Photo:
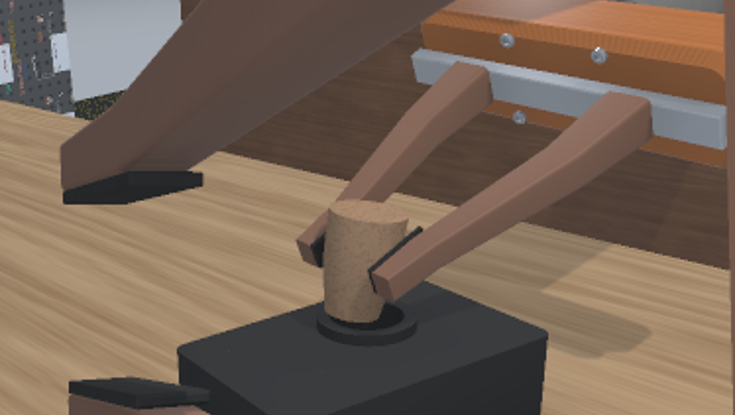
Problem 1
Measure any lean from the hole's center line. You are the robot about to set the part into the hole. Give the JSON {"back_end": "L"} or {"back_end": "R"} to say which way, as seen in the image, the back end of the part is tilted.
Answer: {"back_end": "R"}
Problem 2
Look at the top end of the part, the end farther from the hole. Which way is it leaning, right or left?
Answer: Right
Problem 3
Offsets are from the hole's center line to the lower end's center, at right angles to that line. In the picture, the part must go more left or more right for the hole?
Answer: More right
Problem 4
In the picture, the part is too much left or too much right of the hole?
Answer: Too much left
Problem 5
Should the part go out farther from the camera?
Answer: Yes
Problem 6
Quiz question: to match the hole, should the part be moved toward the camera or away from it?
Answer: Away from it
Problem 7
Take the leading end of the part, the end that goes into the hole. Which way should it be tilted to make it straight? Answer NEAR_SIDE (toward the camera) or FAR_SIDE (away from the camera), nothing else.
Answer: FAR_SIDE
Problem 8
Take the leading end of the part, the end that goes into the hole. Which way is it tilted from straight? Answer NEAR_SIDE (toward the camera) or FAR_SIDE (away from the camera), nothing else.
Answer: NEAR_SIDE
